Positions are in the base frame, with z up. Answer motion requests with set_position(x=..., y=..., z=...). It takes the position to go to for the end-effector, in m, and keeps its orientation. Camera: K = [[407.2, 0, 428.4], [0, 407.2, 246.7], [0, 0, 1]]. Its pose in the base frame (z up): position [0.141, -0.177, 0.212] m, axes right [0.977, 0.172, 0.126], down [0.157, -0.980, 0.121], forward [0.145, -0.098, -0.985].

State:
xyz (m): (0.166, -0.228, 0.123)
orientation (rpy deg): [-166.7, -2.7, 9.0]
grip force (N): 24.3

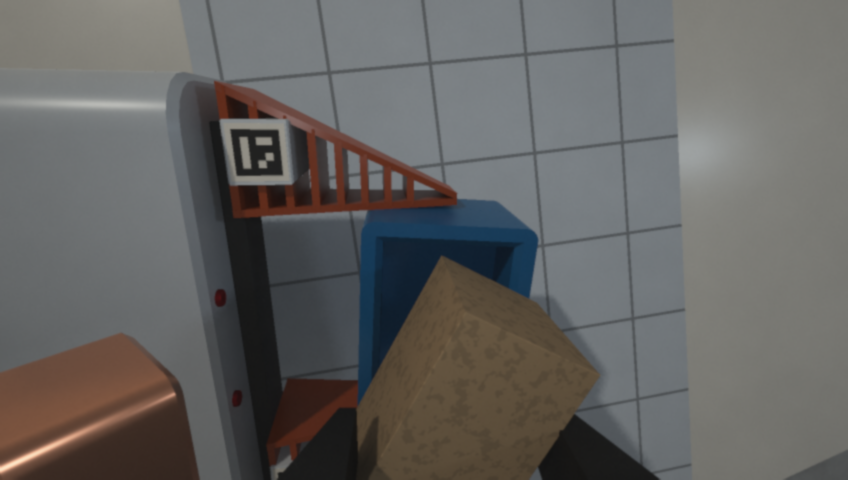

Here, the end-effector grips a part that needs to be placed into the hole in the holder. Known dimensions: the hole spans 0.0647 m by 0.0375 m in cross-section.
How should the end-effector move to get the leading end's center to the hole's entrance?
set_position(x=0.166, y=-0.224, z=0.121)
